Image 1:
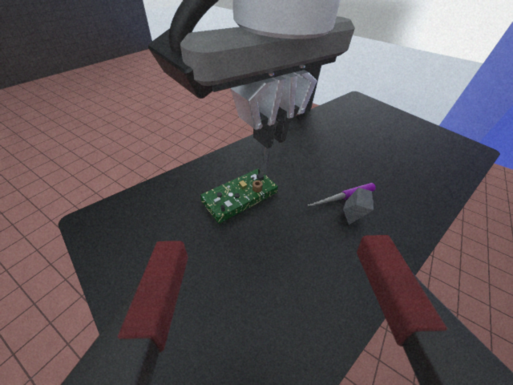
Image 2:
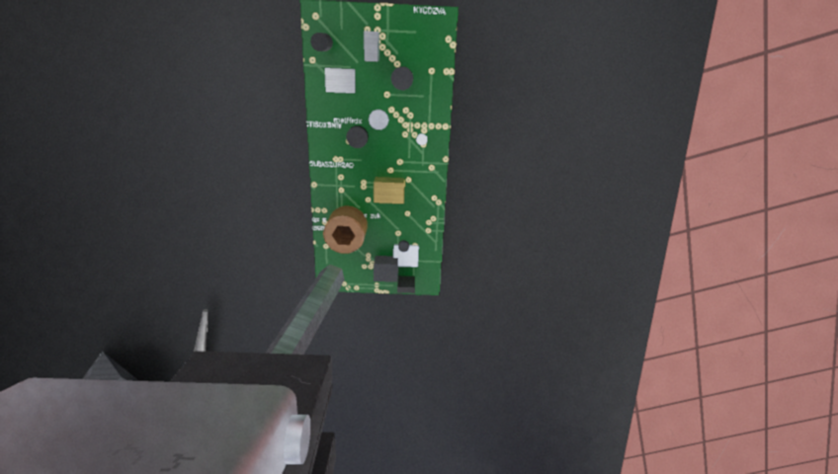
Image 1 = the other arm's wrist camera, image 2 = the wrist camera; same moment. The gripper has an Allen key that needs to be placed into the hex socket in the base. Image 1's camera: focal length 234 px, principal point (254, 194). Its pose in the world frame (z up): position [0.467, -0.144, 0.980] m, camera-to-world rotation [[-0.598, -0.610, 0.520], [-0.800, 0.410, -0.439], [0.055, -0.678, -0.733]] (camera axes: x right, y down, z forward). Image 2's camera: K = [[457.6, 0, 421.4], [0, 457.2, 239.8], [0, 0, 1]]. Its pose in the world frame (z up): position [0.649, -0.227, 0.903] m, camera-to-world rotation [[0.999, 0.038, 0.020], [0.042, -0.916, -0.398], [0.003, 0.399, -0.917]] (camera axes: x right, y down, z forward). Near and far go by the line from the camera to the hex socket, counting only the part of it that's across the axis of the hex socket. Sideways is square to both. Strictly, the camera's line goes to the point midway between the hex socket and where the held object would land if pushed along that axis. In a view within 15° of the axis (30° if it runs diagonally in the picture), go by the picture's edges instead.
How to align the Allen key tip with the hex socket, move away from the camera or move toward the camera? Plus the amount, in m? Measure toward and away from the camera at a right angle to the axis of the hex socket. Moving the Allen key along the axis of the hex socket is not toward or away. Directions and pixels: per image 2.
0.0058 m toward
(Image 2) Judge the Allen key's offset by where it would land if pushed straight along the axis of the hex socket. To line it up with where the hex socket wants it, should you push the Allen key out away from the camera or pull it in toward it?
Pull in
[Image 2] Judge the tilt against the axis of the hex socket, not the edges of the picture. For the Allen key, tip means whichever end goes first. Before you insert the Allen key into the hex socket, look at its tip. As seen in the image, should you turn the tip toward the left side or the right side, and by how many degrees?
The left side, 5.8 degrees
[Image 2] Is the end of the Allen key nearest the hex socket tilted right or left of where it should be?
right
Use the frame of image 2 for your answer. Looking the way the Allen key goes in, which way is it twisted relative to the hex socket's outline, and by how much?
Clockwise, 18.2°
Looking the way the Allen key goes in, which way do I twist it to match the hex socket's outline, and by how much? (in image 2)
Counterclockwise, 18.2°
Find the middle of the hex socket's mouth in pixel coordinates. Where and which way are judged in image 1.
(257, 183)
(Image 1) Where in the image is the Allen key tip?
(262, 173)
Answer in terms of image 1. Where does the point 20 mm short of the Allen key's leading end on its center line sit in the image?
(265, 161)
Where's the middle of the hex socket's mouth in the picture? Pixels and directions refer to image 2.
(343, 235)
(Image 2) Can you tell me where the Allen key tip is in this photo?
(333, 274)
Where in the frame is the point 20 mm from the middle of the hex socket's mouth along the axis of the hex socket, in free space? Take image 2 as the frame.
(332, 264)
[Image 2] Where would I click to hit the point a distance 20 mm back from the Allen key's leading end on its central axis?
(310, 312)
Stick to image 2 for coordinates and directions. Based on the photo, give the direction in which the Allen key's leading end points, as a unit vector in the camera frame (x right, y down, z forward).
[0.10, -0.39, 0.92]
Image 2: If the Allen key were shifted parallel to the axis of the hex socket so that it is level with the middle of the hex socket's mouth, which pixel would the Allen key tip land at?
(341, 252)
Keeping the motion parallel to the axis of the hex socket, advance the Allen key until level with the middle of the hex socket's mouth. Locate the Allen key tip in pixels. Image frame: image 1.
(261, 182)
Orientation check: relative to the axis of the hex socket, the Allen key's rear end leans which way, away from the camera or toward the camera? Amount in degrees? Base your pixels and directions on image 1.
4.8 degrees toward
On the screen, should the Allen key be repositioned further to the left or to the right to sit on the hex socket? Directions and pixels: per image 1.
It should be repositioned further to the left.
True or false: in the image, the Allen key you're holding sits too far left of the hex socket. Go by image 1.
False
